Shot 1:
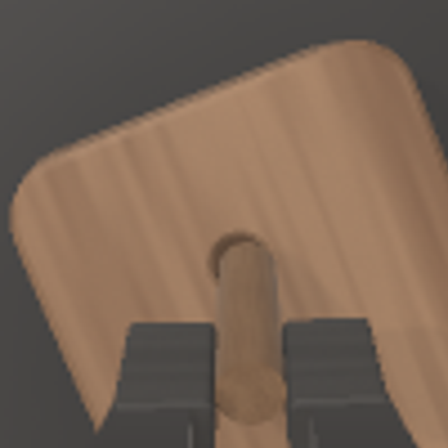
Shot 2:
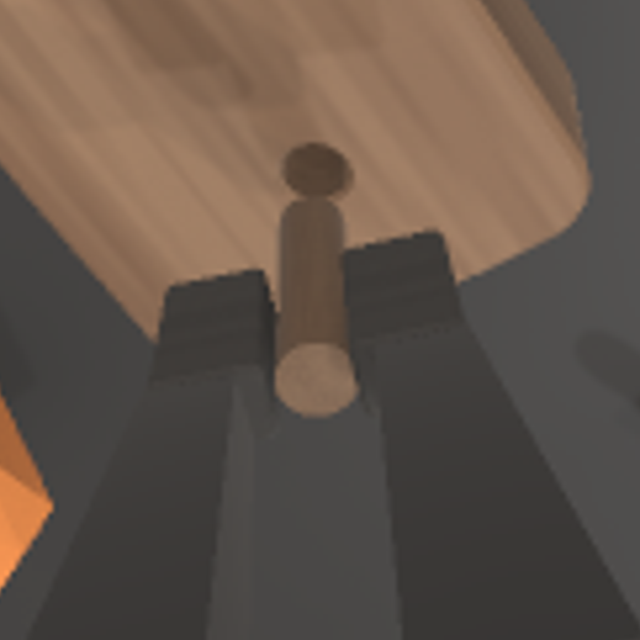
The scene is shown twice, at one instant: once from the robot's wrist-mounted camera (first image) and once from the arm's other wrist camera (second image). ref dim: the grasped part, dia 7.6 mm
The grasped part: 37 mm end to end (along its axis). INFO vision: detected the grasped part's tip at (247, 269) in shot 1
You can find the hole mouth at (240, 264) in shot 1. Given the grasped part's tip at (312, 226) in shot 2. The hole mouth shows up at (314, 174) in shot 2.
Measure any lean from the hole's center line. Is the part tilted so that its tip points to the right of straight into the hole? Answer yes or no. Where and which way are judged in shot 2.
no

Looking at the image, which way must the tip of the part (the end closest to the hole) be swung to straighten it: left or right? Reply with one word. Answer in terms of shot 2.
right

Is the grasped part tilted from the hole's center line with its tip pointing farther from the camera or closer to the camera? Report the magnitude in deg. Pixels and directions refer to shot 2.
13.7° farther
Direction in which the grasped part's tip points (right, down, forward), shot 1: [-0.02, -0.18, 0.98]
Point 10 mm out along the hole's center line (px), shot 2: (308, 223)
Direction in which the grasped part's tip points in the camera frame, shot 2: [-0.02, -0.18, 0.98]
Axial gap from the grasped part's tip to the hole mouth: 9.7 mm
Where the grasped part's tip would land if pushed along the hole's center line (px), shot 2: (317, 179)
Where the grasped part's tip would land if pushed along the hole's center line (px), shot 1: (238, 258)
